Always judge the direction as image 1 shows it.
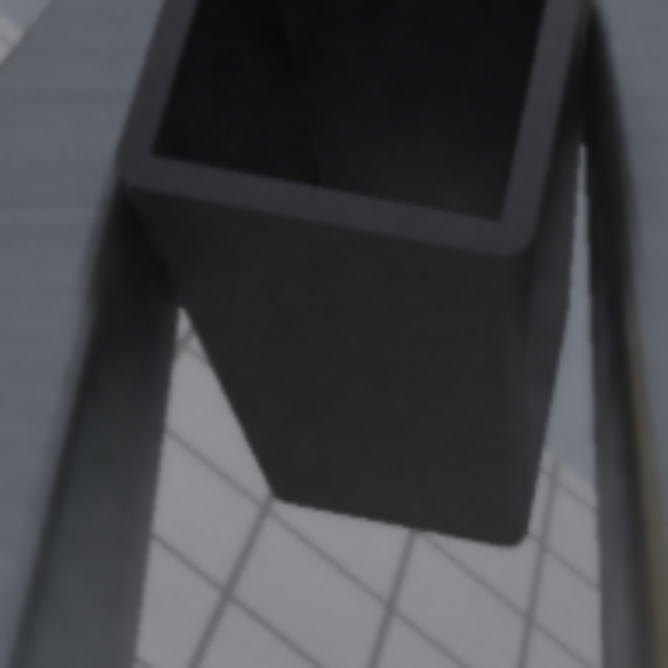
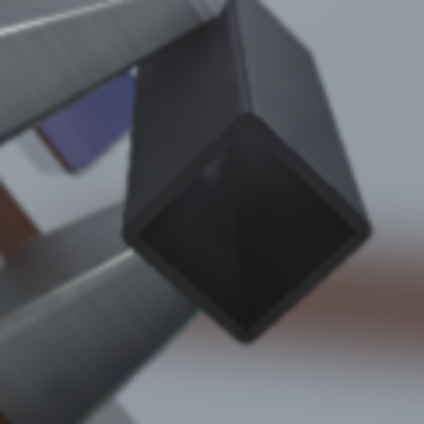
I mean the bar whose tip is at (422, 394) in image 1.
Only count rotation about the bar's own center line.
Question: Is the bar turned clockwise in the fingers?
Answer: Yes
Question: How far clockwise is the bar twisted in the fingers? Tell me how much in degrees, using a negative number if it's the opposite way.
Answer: 11.5
